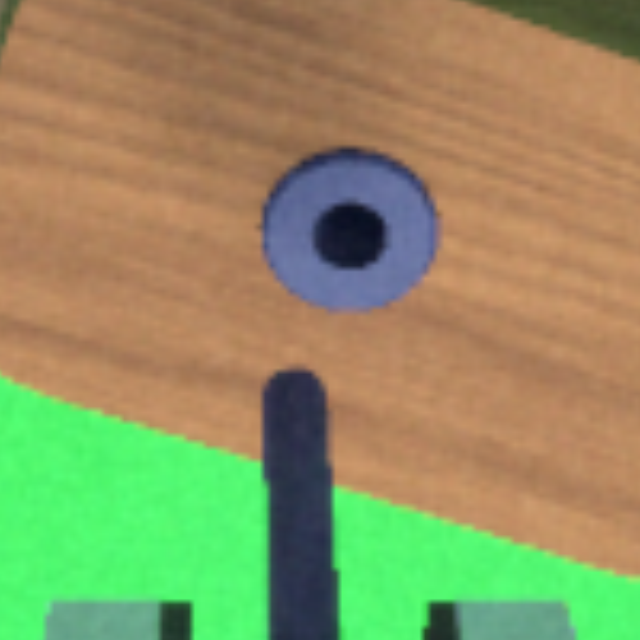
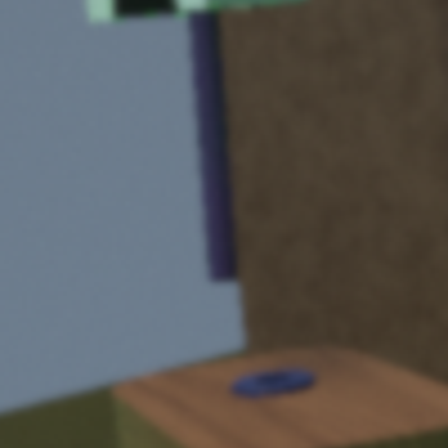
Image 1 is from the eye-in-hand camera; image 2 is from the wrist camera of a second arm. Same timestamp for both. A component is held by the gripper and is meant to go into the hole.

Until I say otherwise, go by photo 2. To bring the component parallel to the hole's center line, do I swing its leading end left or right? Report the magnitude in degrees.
right, 2°
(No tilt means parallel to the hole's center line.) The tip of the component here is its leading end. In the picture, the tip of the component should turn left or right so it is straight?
right
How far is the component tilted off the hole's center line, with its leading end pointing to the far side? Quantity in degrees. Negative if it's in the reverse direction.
0
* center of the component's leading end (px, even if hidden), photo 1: (294, 393)
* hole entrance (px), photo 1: (350, 236)
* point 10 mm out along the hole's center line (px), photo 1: (352, 301)
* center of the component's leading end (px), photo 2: (223, 281)
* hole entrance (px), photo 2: (273, 378)
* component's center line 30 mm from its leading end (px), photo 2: (208, 71)
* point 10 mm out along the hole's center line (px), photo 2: (266, 313)
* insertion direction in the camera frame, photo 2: [0.12, 0.93, 0.35]
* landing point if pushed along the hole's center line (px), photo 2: (234, 382)
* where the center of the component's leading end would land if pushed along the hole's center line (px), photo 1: (294, 288)
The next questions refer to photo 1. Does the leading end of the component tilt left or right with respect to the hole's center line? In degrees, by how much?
left, 1°
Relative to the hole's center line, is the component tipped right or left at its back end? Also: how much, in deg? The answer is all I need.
right, 1°
